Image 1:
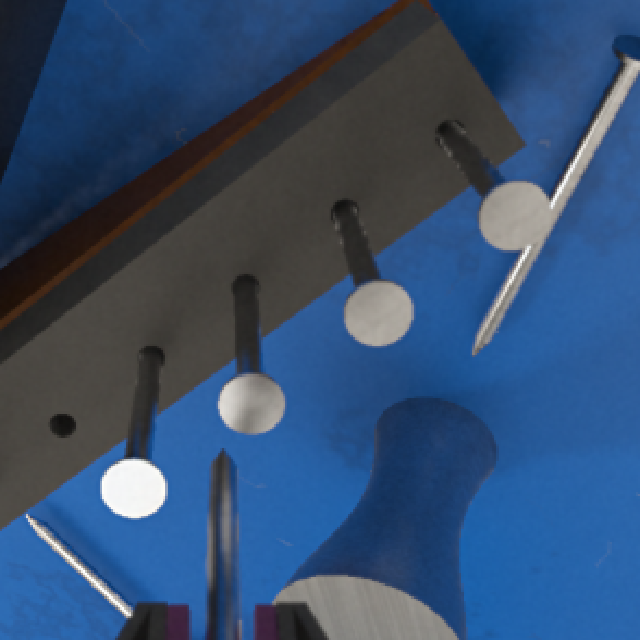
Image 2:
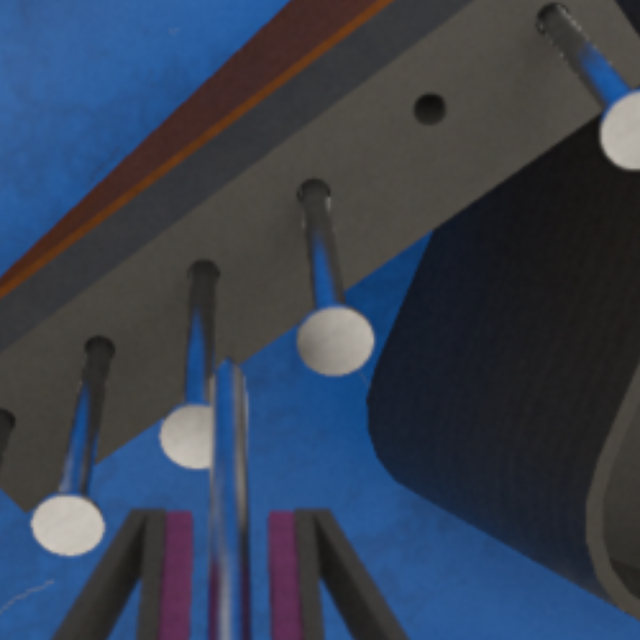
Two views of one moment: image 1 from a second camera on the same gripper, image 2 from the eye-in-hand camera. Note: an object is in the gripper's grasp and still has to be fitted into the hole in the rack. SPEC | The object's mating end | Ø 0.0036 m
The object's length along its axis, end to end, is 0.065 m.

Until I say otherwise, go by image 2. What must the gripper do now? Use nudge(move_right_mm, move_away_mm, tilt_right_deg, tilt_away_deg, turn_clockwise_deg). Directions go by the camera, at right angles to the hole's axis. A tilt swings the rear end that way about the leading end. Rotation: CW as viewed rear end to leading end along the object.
nudge(28.3, -10.0, 0, 1, 0)
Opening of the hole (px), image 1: (62, 425)
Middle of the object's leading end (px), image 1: (223, 450)
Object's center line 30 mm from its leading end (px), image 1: (222, 584)
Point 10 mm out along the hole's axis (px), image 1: (55, 453)
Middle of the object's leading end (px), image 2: (228, 357)
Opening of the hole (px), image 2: (430, 109)
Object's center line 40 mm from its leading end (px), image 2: (229, 580)
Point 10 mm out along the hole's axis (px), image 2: (440, 134)
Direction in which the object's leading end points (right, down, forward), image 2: [0.00, -0.43, 0.90]
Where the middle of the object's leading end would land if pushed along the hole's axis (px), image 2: (229, 219)
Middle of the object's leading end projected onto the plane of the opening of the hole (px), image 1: (223, 336)
